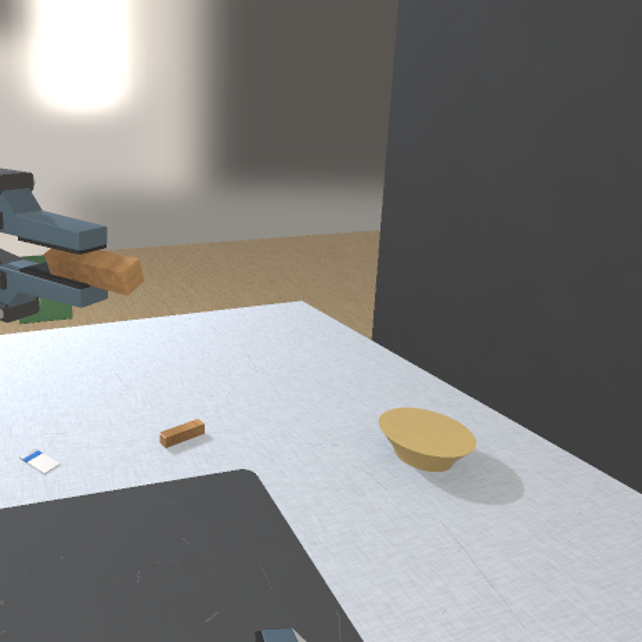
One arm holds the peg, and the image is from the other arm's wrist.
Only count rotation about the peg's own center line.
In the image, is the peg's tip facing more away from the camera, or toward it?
Toward

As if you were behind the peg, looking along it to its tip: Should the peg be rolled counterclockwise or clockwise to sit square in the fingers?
Counterclockwise

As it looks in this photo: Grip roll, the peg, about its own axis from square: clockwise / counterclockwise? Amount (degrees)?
20° counterclockwise

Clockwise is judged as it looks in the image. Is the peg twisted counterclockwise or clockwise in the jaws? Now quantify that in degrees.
20° counterclockwise
